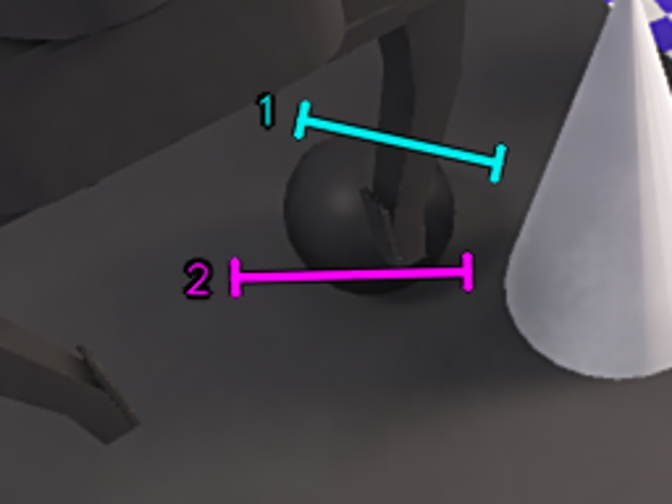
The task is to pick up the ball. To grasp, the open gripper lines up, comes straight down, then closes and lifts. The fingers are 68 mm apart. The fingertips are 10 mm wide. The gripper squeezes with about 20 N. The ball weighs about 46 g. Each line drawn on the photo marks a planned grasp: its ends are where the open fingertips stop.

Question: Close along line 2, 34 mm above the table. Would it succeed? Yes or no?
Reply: No
